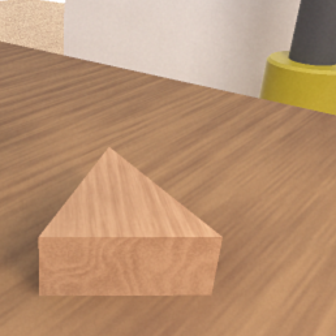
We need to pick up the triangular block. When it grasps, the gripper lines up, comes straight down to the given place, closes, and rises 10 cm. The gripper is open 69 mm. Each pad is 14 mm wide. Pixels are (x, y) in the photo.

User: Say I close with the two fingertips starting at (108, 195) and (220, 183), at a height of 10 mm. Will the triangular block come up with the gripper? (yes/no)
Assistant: no
